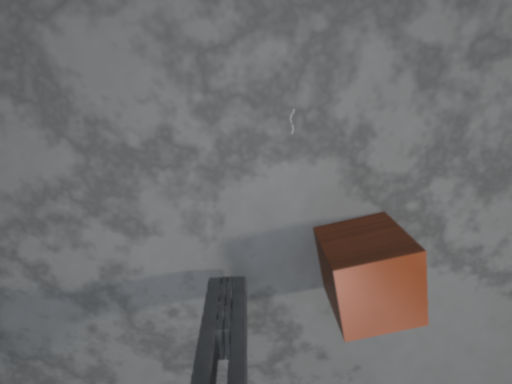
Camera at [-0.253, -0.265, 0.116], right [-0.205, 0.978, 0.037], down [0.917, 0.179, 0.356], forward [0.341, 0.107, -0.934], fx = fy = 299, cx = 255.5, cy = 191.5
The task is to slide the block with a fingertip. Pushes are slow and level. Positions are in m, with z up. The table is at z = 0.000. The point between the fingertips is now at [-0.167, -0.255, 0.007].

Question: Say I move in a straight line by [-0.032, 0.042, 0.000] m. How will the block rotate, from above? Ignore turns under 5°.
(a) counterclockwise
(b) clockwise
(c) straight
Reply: b
